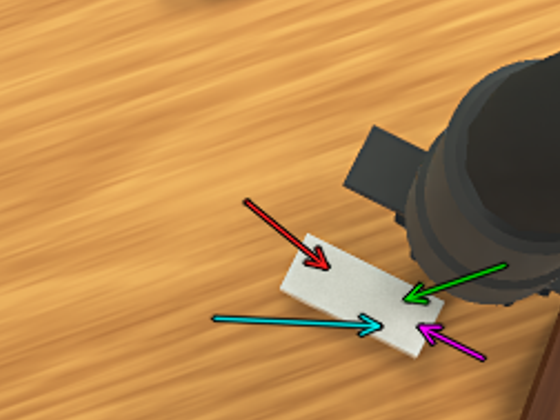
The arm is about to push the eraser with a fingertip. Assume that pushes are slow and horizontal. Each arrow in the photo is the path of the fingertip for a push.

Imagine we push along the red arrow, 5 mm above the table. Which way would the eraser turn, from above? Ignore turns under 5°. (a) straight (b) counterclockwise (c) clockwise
a
